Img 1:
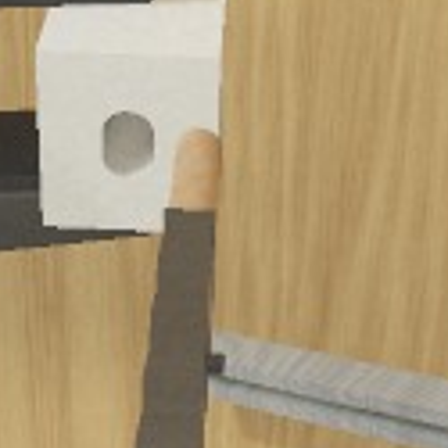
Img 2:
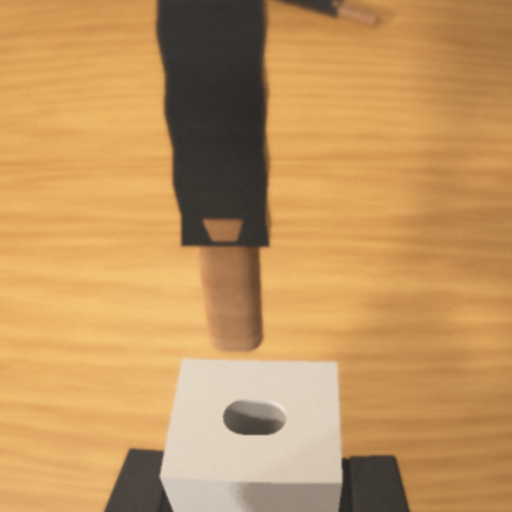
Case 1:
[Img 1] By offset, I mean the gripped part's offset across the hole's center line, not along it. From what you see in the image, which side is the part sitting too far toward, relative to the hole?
The right

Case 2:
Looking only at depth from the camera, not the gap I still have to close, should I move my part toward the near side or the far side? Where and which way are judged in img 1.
Toward the far side.

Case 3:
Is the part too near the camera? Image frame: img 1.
Yes
